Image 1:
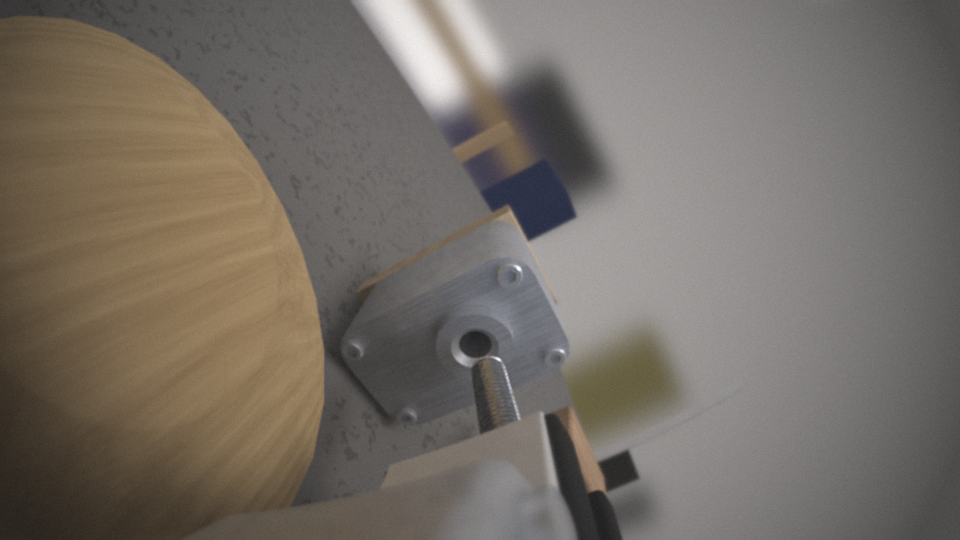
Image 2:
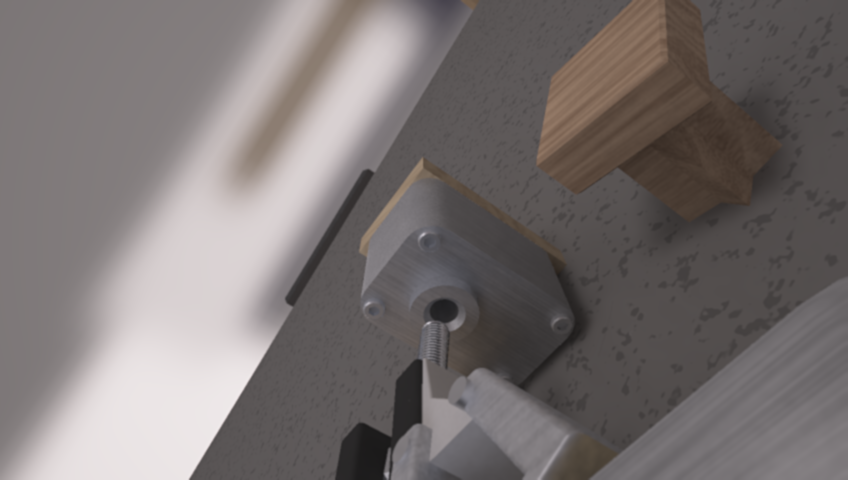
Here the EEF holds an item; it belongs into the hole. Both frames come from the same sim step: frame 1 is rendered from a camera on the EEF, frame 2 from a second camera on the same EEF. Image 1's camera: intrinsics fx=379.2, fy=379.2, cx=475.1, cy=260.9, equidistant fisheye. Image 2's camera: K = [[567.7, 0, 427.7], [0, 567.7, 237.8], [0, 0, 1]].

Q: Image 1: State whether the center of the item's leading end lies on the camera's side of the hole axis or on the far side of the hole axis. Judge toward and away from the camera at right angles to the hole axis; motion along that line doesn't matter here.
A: Camera's side
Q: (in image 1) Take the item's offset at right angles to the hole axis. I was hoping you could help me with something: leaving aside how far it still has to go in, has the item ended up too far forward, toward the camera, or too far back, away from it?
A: forward
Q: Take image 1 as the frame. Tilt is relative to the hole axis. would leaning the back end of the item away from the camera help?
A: yes
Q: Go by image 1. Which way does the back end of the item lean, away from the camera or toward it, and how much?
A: Toward the camera, 3 degrees.
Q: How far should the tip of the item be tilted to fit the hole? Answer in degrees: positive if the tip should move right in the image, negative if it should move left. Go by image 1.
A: +6°
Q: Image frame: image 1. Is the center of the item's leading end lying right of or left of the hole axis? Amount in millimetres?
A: Right, 3.2 mm
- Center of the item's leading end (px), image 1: [487, 369]
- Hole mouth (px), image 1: [475, 348]
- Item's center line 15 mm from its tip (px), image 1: [496, 410]
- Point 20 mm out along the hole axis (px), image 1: [472, 399]
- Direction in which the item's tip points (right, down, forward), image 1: [-0.09, -0.29, 0.95]
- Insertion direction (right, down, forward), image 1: [0.02, -0.35, 0.94]
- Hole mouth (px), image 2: [444, 315]
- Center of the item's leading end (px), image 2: [435, 332]
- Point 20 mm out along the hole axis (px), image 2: [448, 359]
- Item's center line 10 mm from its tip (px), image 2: [432, 354]
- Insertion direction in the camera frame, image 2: [-0.02, -0.46, 0.89]
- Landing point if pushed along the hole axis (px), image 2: [434, 308]
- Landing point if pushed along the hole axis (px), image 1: [487, 343]
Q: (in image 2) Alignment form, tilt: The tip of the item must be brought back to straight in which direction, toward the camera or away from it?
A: The tip must be brought back 5° toward the camera.
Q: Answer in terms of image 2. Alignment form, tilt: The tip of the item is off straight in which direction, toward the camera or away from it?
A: The tip is off straight by 5° away from the camera.
